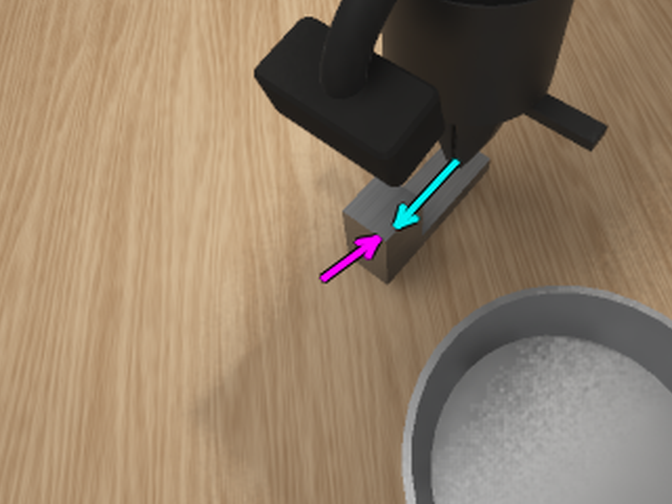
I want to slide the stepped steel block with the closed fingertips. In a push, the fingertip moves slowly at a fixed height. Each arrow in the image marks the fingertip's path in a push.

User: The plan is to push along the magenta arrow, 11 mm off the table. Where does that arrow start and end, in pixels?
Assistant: From (323, 278) to (376, 239)

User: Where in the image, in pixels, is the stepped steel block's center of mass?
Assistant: (404, 214)

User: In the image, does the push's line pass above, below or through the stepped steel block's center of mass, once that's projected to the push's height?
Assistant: Through it

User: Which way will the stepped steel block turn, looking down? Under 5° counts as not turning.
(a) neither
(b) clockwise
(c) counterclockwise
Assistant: a
